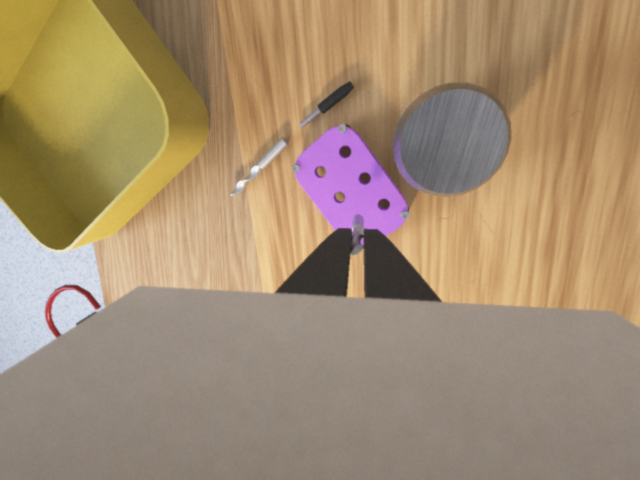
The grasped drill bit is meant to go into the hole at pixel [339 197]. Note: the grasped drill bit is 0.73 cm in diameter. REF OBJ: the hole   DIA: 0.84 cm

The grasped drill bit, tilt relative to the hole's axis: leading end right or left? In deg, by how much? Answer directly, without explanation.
8 degrees left
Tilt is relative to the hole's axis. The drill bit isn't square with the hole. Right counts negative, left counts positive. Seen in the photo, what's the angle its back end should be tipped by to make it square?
8°
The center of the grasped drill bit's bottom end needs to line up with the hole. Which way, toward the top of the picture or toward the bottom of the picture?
up
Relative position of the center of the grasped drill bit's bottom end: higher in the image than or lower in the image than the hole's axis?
lower
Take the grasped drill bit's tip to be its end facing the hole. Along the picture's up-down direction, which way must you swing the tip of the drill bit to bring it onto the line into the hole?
Upward
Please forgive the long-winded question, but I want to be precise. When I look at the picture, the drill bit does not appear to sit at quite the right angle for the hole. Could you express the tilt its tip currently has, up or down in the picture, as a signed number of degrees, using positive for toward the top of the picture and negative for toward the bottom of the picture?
-3°
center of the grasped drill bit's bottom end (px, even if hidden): [358, 219]
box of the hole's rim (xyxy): [333, 191, 345, 203]
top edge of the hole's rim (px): [339, 191]
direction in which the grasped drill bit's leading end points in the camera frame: [0.12, -0.29, 0.95]
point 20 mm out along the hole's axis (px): [332, 203]
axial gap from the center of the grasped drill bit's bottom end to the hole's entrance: 14 mm
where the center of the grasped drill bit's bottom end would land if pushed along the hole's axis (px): [361, 214]
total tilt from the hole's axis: 9 degrees
